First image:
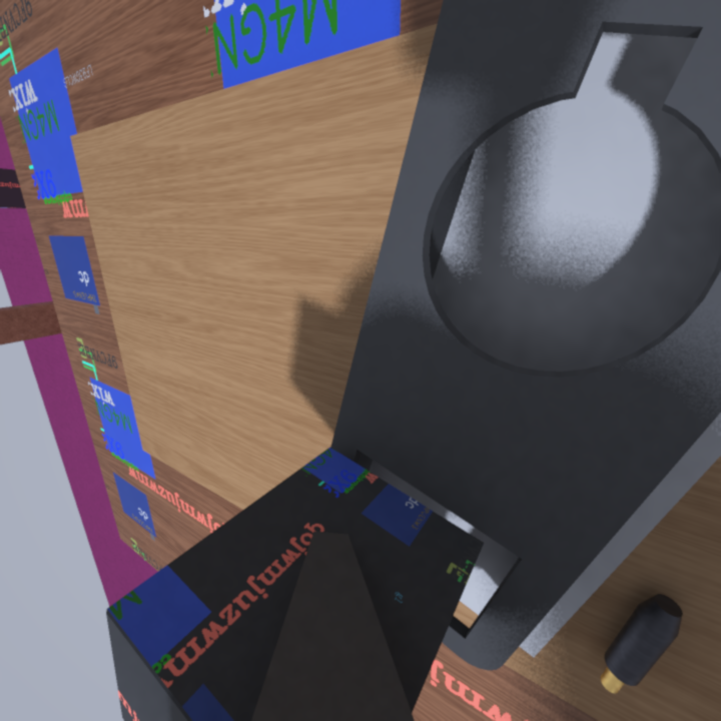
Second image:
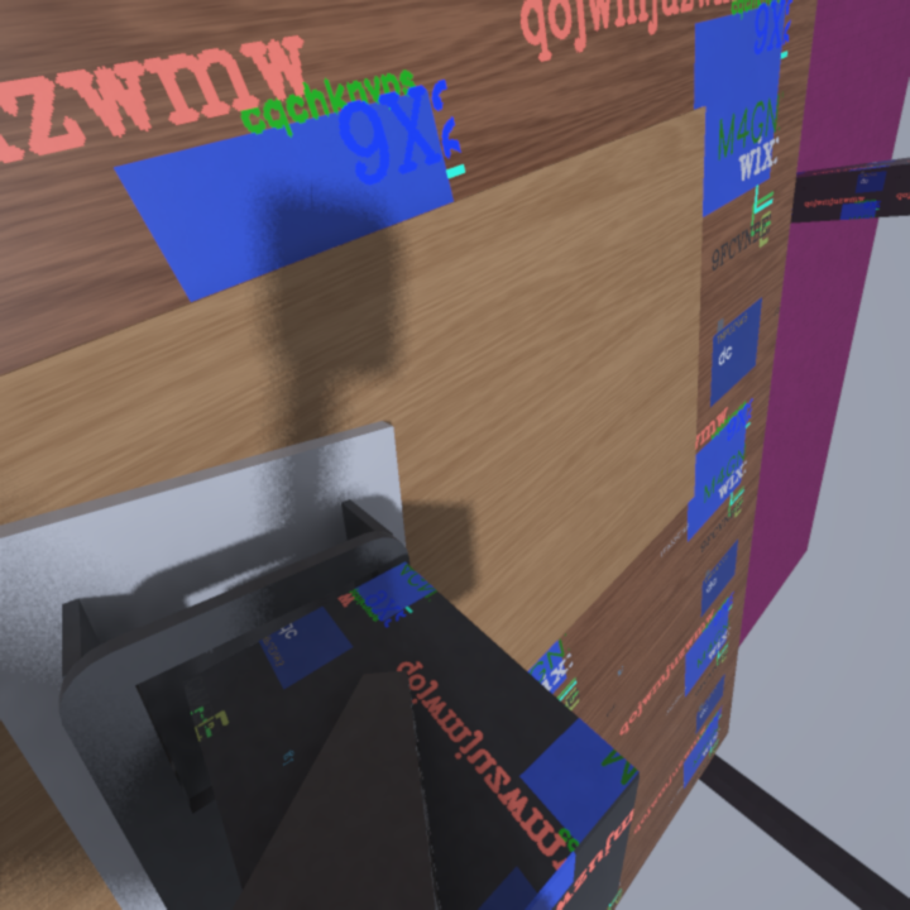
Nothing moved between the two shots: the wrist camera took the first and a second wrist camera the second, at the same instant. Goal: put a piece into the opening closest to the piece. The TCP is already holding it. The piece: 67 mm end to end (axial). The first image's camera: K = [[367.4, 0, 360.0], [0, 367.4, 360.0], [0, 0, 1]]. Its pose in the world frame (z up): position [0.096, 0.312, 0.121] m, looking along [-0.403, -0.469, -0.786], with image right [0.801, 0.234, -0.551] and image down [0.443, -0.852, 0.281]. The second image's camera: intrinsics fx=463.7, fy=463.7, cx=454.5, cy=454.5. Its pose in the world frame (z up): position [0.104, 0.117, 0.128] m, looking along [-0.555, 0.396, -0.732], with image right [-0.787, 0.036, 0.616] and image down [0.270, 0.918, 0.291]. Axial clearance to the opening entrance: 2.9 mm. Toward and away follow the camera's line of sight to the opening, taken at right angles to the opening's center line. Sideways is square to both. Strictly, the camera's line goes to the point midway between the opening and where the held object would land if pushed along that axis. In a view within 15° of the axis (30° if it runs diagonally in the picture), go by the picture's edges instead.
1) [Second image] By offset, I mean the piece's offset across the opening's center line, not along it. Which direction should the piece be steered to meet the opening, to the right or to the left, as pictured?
It should be steered to the left.

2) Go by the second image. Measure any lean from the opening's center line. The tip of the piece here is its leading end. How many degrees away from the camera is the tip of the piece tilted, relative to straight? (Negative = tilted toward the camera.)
-2°

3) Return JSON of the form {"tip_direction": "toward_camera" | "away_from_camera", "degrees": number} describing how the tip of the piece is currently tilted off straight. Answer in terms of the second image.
{"tip_direction": "toward_camera", "degrees": 2}

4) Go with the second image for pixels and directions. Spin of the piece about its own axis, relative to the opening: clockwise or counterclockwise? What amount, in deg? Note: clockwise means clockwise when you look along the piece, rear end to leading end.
Counterclockwise, 3 degrees

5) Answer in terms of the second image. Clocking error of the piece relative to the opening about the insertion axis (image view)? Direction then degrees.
CCW 3 deg
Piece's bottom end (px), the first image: (384, 535)
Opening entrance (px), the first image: (410, 543)
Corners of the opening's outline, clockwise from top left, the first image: (357, 449), (522, 559), (465, 639), (332, 531)
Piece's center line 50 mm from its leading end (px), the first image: (268, 686)
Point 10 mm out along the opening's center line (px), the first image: (395, 565)
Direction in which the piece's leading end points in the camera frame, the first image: [0.54, -0.25, 0.80]
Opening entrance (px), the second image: (290, 685)
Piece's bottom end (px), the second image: (325, 672)
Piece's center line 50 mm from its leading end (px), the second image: (447, 865)
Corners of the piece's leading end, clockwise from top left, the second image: (181, 681), (404, 561), (420, 666), (239, 793)
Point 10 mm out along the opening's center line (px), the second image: (306, 713)
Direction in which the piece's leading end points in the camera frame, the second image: [-0.62, -0.32, 0.72]
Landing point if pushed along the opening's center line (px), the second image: (320, 665)
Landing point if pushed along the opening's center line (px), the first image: (389, 529)
